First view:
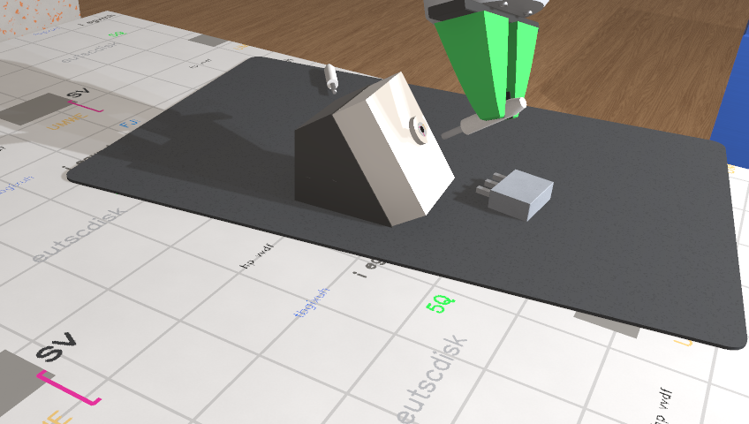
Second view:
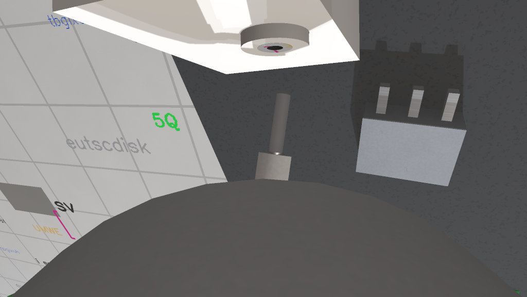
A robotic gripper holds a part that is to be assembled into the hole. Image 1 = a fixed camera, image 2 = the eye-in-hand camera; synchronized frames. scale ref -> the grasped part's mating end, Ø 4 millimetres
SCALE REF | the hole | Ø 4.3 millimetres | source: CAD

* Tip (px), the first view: (442, 136)
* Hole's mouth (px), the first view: (422, 129)
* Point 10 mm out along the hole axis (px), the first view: (435, 123)
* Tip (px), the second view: (283, 92)
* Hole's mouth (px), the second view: (274, 47)
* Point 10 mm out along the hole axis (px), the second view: (275, 85)
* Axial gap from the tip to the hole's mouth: 10.7 mm
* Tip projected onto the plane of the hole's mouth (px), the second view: (283, 55)
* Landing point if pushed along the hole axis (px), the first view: (428, 142)
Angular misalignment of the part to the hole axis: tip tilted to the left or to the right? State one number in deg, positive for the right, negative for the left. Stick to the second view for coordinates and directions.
9
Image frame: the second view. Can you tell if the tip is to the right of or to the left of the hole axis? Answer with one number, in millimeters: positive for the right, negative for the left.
2.3
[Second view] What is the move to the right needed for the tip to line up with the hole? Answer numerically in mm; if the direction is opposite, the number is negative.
-2.3
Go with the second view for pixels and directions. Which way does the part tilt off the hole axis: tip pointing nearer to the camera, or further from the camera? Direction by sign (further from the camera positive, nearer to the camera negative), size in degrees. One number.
1
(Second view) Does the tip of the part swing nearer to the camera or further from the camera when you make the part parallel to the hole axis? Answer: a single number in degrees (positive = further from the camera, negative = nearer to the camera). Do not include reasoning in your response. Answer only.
-1
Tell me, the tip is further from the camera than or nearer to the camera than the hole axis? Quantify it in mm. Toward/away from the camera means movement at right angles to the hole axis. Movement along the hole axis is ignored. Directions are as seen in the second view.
8.6 mm further
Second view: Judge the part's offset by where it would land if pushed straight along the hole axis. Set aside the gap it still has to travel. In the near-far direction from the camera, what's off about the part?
It's too far from the camera.
